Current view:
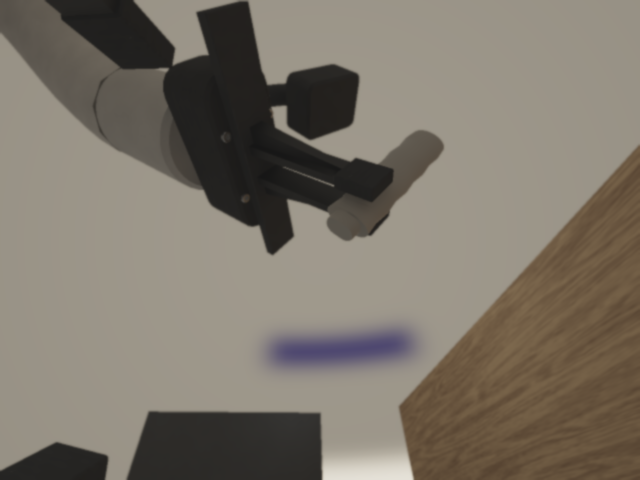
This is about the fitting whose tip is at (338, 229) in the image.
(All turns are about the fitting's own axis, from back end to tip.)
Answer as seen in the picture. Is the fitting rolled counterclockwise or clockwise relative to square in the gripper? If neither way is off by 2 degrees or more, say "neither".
Clockwise
